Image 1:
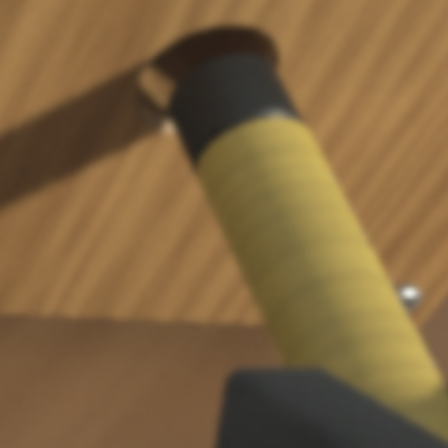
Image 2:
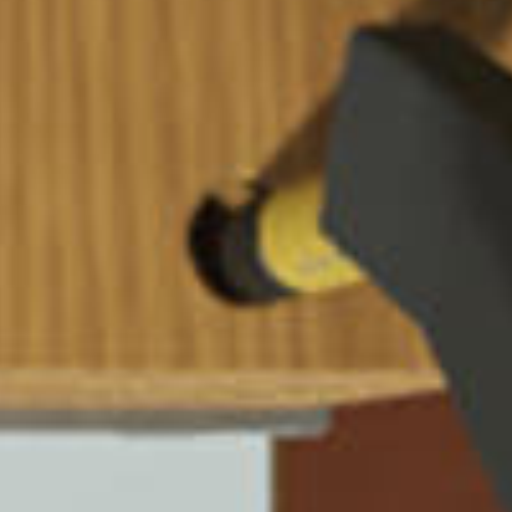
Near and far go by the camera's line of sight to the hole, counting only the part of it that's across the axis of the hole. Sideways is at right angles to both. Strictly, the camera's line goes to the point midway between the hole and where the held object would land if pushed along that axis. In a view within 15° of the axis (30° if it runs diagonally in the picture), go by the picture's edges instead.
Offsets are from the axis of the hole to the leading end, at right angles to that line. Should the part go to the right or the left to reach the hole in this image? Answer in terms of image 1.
The left
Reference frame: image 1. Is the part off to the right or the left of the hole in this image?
The right
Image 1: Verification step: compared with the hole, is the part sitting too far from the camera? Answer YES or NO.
NO
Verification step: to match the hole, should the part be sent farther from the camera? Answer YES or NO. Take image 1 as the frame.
YES
